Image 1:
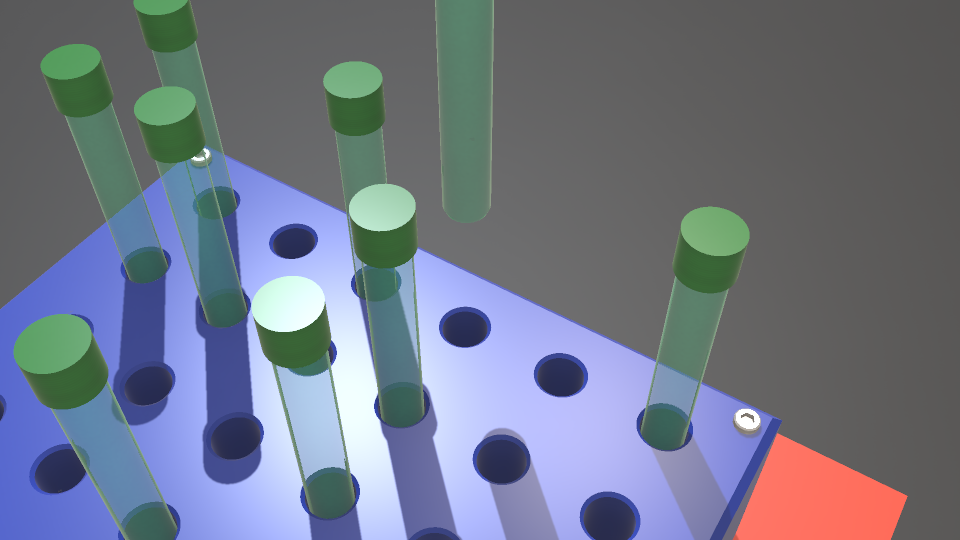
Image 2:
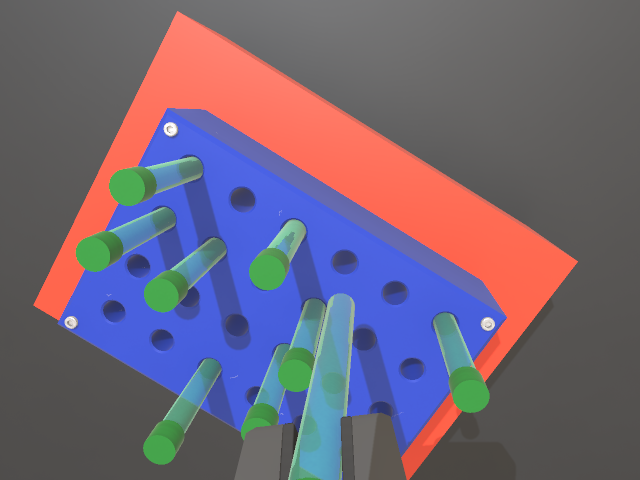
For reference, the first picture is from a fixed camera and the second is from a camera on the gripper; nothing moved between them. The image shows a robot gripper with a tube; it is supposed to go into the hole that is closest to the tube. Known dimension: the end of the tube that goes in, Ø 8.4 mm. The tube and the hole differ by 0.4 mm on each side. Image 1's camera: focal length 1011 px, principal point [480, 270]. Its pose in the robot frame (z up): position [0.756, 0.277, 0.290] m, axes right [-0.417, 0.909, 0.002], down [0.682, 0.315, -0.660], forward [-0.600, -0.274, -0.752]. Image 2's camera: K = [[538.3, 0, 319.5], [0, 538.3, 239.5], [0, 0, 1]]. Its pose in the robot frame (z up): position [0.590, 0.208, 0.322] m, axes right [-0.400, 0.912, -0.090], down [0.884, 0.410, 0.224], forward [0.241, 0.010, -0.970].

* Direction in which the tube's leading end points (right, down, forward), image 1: [0.00, 0.66, 0.75]
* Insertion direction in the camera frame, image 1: [0.00, 0.66, 0.75]
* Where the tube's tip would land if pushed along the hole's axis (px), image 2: [346, 271]
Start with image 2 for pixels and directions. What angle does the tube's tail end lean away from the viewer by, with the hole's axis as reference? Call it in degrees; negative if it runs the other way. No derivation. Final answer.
0
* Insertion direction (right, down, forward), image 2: [0.09, -0.22, 0.97]
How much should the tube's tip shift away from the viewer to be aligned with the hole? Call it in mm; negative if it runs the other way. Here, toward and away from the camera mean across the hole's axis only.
-3
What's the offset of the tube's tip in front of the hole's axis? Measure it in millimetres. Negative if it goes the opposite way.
-3
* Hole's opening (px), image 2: [344, 263]
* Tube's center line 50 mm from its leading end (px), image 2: [329, 384]
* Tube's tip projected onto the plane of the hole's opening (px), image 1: [468, 338]
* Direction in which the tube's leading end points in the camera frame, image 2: [0.09, -0.22, 0.97]
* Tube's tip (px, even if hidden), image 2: [341, 305]
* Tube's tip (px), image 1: [466, 207]
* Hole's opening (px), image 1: [465, 326]
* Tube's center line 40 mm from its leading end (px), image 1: [464, 10]
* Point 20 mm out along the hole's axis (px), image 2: [342, 279]
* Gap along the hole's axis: 37 mm
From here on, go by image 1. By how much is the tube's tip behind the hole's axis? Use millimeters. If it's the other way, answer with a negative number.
-3
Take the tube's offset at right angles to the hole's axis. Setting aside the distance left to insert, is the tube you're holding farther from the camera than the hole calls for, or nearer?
Nearer
